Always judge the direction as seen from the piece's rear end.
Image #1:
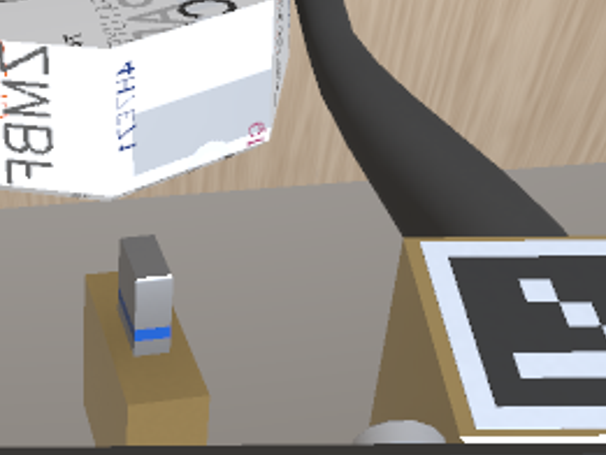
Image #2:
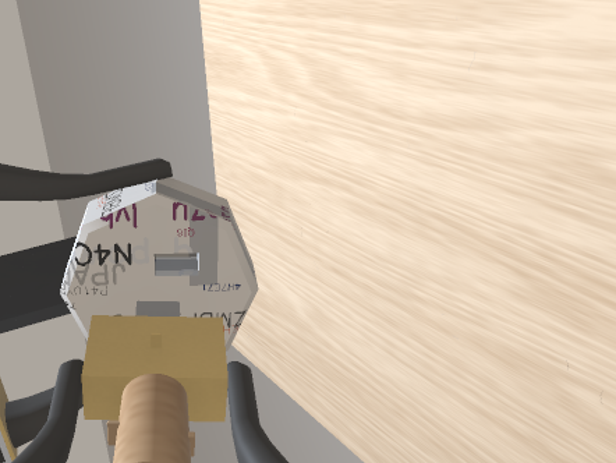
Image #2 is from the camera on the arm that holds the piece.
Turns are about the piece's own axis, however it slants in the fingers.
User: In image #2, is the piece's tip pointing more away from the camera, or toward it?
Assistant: away

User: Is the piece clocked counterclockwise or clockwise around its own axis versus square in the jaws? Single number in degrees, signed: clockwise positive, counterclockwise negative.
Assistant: 0
